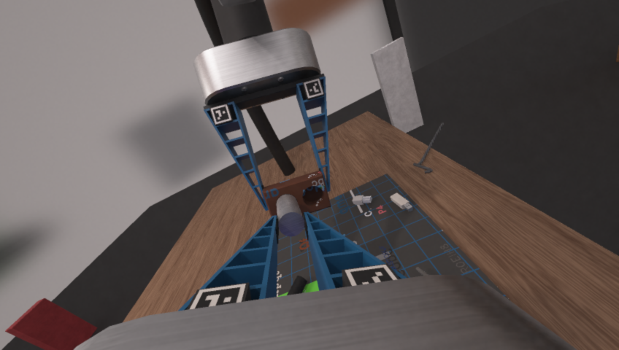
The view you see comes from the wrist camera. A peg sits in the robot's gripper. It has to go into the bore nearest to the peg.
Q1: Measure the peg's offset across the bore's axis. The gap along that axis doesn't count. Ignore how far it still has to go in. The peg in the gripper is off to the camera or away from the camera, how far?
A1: To the camera, 3 mm.
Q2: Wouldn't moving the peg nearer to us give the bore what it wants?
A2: No
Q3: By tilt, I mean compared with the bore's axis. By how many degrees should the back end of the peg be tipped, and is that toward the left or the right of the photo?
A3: 3°, toward the left.
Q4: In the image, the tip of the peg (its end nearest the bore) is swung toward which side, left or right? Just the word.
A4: left
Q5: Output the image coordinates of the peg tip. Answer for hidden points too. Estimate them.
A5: [286, 204]
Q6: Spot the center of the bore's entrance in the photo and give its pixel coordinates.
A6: [287, 204]
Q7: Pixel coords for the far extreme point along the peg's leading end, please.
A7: [287, 213]
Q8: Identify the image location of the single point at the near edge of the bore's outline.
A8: [286, 194]
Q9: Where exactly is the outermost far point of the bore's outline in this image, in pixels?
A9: [288, 214]
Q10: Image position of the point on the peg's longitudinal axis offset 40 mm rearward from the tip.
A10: [291, 222]
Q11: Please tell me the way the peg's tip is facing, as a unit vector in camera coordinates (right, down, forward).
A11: [-0.17, -0.24, 0.96]
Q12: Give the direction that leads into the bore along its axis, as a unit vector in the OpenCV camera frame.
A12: [-0.12, -0.21, 0.97]
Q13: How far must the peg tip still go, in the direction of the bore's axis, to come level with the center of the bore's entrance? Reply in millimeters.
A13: Can't tell exactly from this far: about 0 to 17 mm. A closer look would settle it.
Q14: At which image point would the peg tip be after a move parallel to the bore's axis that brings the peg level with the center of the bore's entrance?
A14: [286, 201]
